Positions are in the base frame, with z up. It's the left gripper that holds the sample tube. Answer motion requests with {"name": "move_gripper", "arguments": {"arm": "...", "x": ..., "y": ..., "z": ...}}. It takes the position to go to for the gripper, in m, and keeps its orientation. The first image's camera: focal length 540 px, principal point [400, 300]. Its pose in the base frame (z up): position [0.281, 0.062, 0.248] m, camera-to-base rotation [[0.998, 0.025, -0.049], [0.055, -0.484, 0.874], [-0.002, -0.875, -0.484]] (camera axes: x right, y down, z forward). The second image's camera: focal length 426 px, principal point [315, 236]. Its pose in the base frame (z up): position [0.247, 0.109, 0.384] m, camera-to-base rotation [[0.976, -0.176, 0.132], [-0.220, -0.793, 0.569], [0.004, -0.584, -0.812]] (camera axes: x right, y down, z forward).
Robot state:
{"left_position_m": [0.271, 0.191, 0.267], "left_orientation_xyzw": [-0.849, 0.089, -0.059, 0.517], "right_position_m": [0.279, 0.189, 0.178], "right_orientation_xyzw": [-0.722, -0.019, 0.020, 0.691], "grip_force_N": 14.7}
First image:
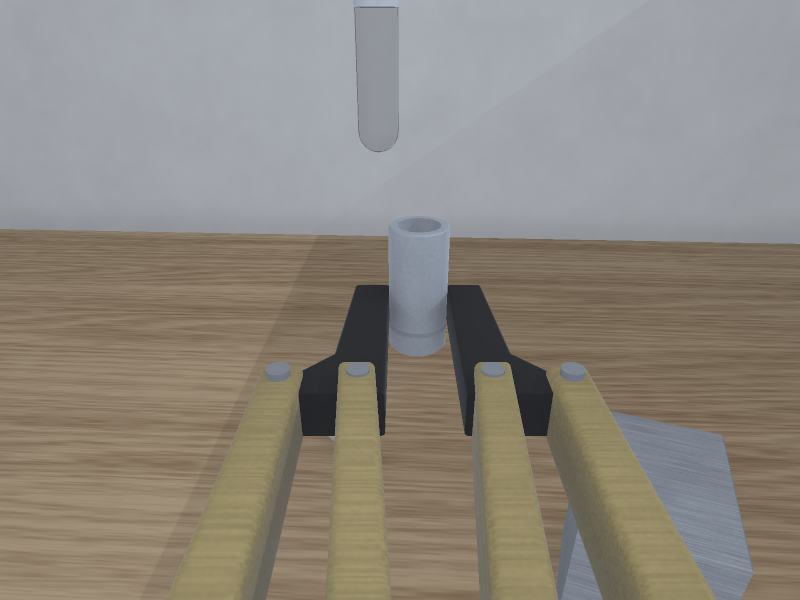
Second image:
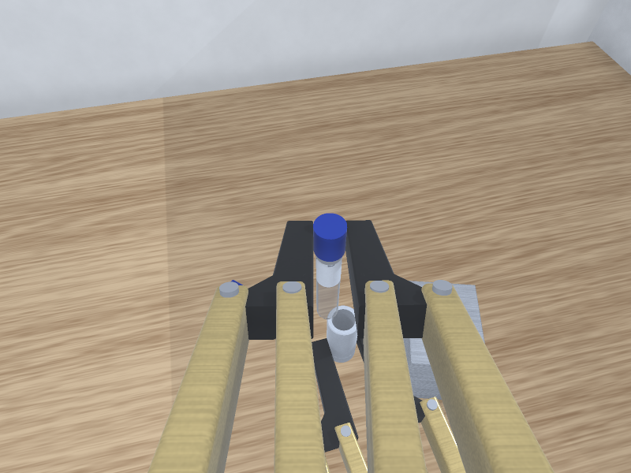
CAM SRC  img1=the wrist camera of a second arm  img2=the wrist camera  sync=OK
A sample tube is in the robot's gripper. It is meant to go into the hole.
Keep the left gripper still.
{"name": "move_gripper", "arguments": {"arm": "left", "x": 0.271, "y": 0.191, "z": 0.267}}
